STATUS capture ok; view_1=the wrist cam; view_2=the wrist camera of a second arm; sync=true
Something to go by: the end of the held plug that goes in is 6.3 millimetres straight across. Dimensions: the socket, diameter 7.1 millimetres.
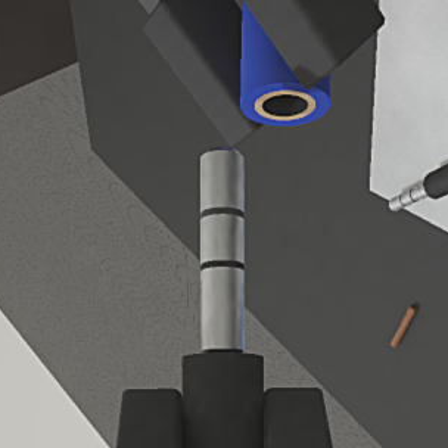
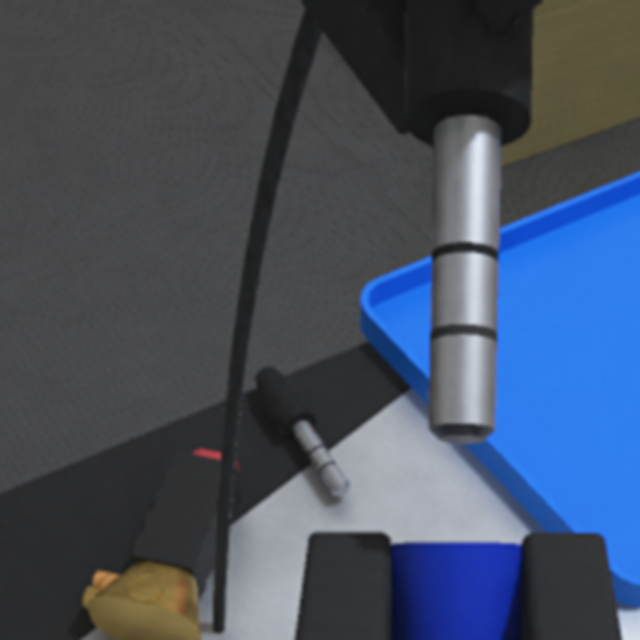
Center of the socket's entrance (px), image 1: (285, 105)
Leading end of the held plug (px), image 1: (222, 152)
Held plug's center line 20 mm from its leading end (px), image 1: (222, 289)
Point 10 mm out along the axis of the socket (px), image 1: (283, 170)
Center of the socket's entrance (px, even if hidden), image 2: (456, 544)
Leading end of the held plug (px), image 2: (461, 439)
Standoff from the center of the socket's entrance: 9.4 mm
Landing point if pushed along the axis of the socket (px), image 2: (460, 539)
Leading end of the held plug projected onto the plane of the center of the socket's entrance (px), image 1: (223, 89)
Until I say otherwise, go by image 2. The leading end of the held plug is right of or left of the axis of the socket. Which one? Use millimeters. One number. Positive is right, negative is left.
0.5
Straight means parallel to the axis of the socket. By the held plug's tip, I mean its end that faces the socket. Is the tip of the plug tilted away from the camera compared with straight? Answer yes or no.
no
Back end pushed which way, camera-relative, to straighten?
Toward the camera.
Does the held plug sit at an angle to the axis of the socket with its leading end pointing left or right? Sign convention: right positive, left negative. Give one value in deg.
-1
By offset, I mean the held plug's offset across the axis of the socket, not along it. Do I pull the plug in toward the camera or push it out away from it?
Push it out away from the camera, 10.5 mm.
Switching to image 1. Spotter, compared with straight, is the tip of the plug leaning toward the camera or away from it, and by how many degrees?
Toward the camera, 2°
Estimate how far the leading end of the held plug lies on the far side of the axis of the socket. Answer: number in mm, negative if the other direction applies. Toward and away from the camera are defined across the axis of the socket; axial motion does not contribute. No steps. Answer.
-5.0
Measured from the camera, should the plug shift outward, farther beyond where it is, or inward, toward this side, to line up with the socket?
Outward
